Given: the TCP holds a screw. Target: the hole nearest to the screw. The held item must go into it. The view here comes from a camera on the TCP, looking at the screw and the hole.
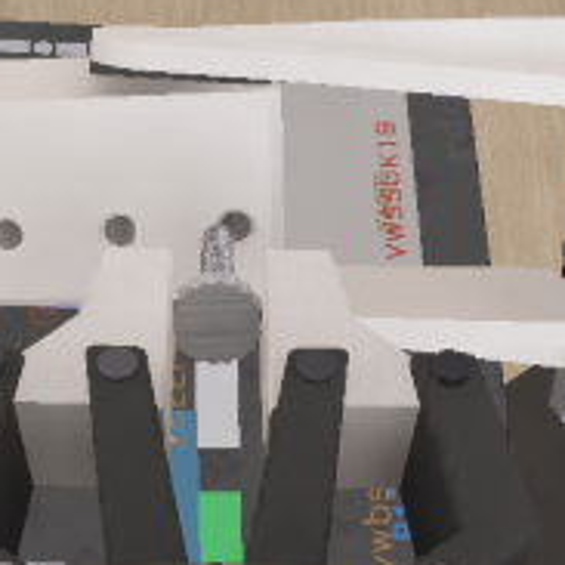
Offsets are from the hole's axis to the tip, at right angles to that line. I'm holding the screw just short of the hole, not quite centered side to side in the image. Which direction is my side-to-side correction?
Rightward.
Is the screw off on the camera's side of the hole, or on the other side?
the other side
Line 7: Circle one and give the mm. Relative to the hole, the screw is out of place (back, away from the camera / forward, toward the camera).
Back, away from the camera, 1.4 mm
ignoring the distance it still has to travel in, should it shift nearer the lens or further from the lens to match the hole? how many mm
nearer the lens, 1.4 mm
